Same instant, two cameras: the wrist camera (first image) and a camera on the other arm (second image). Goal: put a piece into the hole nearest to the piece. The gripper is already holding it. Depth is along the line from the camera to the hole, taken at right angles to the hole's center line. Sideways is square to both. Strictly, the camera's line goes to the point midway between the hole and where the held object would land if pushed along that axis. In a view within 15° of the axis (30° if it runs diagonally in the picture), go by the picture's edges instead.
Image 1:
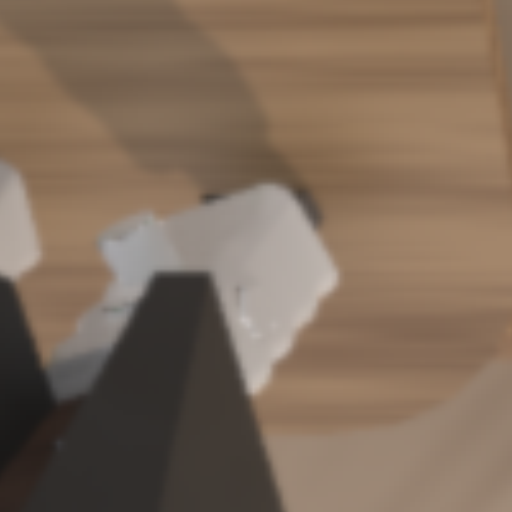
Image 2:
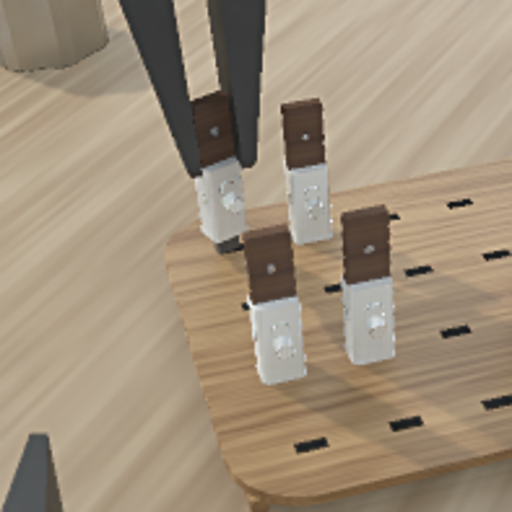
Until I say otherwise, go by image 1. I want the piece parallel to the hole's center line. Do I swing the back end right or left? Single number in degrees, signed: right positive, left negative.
2
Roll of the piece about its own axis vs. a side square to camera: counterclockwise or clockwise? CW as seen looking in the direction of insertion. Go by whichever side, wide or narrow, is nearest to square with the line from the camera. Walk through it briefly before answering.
Across its tip, its midline runs from (269, 200) to (286, 230)
Square to the camera, that would run from (262, 204) to (293, 225)
So it's rolled about 30° clockwise
So: clockwise
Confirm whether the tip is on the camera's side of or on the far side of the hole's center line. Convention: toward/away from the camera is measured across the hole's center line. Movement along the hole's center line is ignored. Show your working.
Image 1: tip at (278, 215), hole at (255, 214)
Image 2: tip at (227, 248), hole at (234, 248)
Let g be the gap along the axis, d the offset away from image 1's camera, and s the offset to the right in image 1
s ≈ 0.9 mm
In image 1 it looks -0.6 mm out along the axis: 0.58 g + 0.82 d = -0.6
In image 2 it looks 0.1 mm out along the axis: 0.84 g + 0.46 d + 0.28 s = 0.1
Solving: g = 0.4 mm, d = -1.0 mm
So: camera's side
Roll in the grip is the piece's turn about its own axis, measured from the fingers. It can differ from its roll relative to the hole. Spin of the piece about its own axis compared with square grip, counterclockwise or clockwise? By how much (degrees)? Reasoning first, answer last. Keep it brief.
Across its tip, its midline runs from (269, 200) to (286, 230)
Square in the fingers, that would run from (275, 199) to (281, 231)
So it's rolled about 20° counterclockwise
So: 20° counterclockwise
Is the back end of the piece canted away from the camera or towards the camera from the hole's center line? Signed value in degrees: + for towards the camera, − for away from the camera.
2
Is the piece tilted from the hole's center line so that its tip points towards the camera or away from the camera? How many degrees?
2° away
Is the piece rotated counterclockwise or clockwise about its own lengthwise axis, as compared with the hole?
counterclockwise
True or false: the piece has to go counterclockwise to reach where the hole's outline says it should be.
False.
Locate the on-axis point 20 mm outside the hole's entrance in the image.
(114, 417)
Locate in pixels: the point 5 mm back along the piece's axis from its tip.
(245, 257)
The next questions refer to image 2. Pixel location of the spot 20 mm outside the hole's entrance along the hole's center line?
(221, 157)
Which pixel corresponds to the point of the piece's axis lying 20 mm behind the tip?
(215, 160)
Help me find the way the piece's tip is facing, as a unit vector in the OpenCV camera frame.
[0.05, 0.69, 0.73]
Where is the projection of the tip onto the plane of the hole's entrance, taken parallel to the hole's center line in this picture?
(227, 249)
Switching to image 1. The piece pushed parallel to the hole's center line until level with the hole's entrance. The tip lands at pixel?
(279, 213)
